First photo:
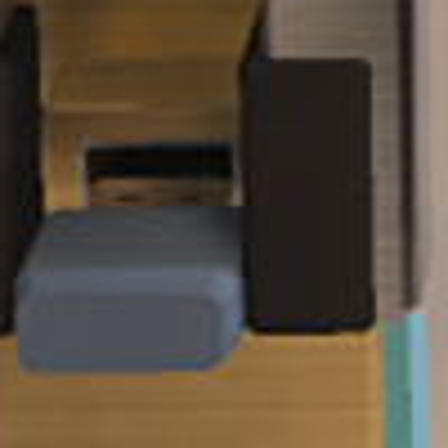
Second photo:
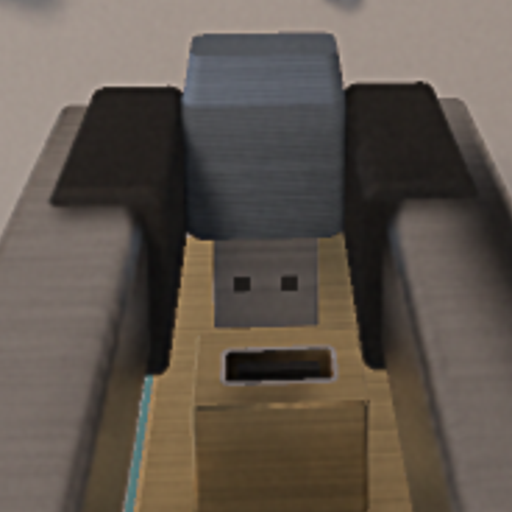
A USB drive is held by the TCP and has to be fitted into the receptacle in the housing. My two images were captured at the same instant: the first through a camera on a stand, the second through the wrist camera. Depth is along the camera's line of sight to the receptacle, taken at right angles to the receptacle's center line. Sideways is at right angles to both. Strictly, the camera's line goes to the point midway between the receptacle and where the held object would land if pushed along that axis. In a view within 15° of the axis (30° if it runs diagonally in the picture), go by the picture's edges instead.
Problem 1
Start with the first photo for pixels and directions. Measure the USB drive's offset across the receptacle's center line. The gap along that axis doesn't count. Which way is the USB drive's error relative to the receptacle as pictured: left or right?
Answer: Right
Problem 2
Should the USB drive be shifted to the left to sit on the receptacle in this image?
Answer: Yes
